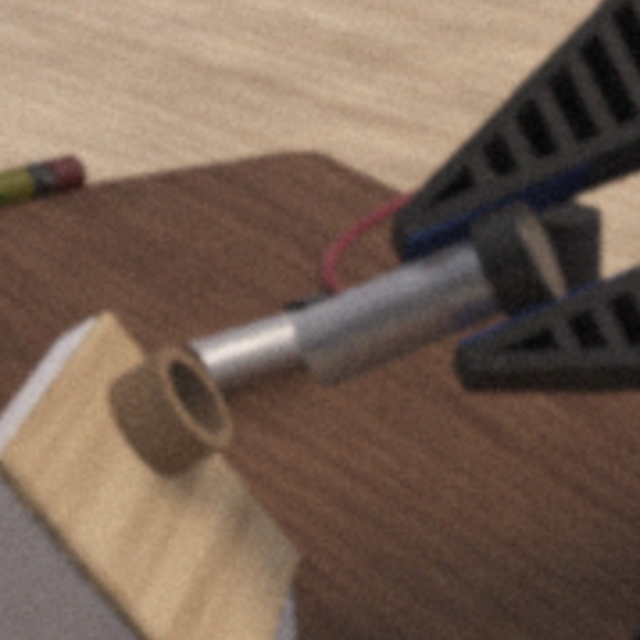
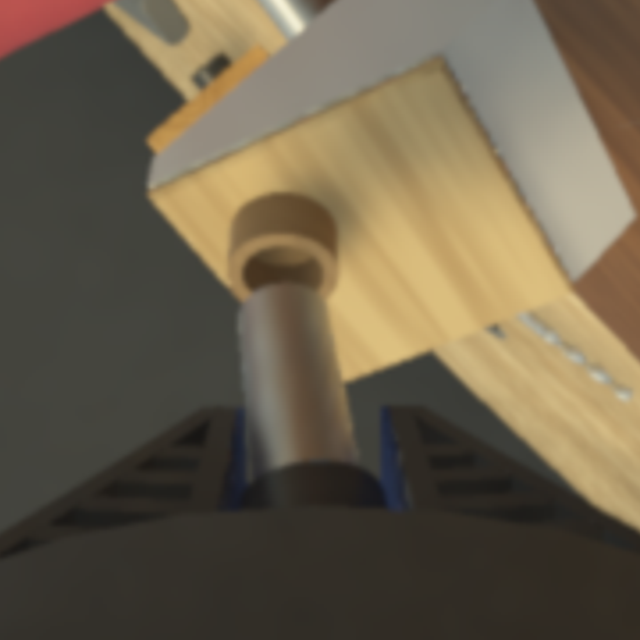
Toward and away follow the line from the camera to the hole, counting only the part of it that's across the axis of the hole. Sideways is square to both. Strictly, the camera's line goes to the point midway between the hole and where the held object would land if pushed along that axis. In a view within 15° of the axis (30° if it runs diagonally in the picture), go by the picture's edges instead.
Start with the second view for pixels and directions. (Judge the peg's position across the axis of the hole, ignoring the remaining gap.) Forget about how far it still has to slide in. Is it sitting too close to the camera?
Yes

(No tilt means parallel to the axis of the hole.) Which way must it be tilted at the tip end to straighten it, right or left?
right

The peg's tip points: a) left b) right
a

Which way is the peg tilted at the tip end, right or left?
Left

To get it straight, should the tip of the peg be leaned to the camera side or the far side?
Lean it 4.3° to the camera side.

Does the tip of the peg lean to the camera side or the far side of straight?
It leans to the far side, by 4.3°.
